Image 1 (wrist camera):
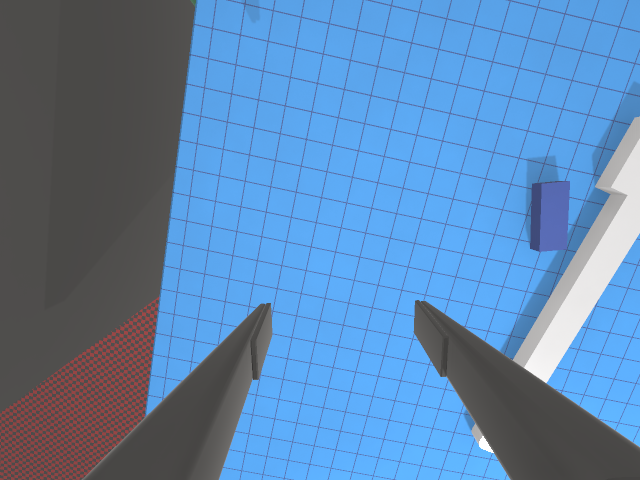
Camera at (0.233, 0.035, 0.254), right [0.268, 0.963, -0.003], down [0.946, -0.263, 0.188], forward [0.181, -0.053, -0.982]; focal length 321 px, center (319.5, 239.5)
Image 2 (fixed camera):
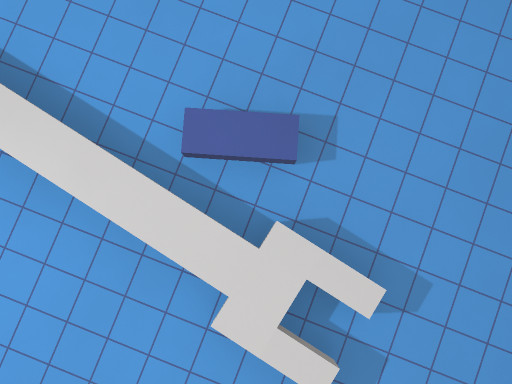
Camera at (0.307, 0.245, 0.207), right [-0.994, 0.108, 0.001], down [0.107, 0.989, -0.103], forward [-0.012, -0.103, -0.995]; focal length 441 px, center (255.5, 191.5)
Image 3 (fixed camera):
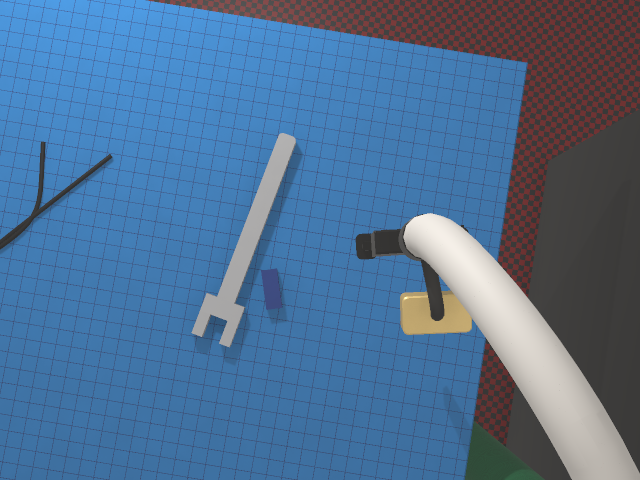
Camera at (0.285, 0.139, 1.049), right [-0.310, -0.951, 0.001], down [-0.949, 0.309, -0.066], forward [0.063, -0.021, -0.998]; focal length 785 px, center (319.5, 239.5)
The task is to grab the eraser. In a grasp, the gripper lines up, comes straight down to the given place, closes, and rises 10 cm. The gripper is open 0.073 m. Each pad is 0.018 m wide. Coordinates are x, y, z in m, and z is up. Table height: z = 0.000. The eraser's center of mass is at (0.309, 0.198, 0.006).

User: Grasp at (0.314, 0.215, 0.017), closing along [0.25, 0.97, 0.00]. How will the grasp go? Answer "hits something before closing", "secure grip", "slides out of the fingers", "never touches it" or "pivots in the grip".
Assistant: never touches it
